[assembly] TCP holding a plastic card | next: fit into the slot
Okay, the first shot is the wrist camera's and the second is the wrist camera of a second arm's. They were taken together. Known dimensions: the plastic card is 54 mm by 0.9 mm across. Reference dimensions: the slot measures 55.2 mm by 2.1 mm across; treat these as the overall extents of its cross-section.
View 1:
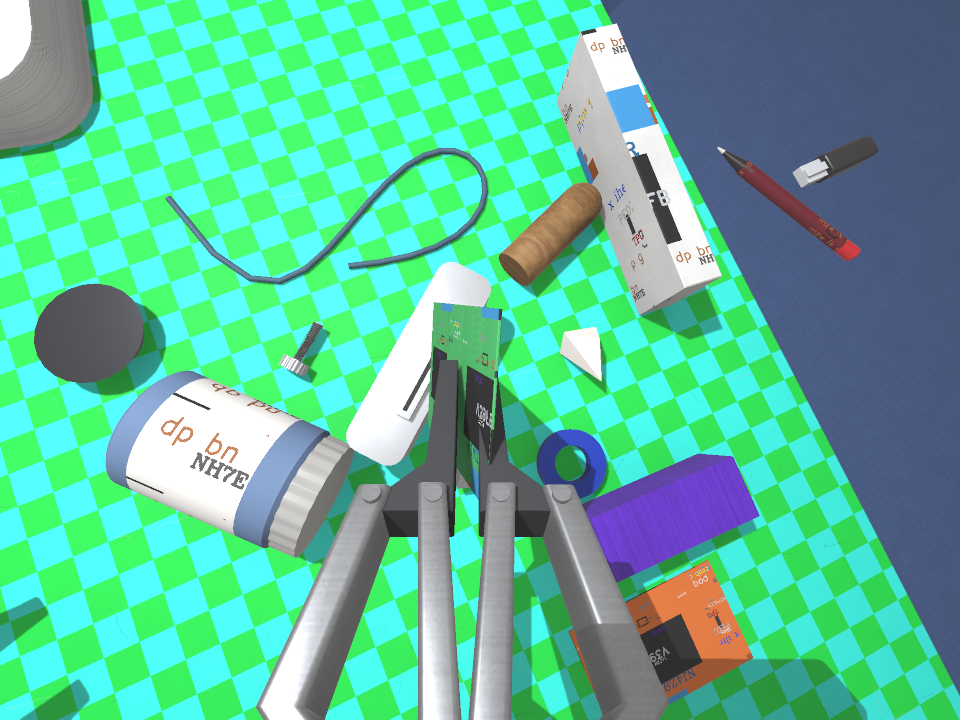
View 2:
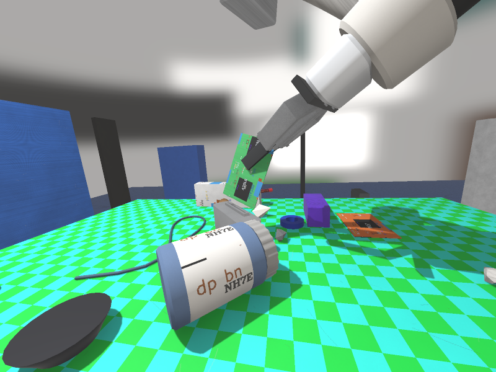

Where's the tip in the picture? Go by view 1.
(431, 363)
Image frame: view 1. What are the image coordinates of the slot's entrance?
(433, 357)
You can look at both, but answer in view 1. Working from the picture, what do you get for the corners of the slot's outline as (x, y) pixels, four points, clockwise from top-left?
(458, 306), (462, 308), (406, 411), (402, 409)
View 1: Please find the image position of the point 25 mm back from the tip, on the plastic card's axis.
(443, 373)
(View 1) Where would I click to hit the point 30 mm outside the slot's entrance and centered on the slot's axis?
(432, 344)
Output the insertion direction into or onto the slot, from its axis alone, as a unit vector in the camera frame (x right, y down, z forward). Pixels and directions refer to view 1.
[-0.08, 0.16, 0.98]
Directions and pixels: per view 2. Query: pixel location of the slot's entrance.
(235, 207)
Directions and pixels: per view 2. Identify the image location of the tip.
(237, 201)
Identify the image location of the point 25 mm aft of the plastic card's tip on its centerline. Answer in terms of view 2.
(243, 183)
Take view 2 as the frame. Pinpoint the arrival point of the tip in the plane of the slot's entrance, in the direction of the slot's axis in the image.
(238, 207)
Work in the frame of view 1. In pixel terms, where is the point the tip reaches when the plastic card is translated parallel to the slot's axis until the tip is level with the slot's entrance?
(432, 366)
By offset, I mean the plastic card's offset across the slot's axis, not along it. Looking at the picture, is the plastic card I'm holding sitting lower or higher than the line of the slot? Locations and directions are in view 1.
lower
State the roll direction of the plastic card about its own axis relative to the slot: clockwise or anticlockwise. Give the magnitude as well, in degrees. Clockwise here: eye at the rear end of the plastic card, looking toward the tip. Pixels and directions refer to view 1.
27° anticlockwise
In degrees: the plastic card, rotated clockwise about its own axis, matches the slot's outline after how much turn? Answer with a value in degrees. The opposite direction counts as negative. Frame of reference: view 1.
27
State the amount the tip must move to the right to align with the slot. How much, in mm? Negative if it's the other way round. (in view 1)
0.6
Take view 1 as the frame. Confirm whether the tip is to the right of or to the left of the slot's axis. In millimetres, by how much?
0.6 mm left
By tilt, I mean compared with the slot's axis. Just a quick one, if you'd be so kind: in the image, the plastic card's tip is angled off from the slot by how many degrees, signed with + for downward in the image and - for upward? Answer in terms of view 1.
-17°
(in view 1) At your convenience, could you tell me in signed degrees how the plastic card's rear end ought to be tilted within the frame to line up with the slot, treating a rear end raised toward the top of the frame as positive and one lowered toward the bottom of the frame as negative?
+17°
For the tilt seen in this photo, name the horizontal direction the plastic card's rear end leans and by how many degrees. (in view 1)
Right, 12°
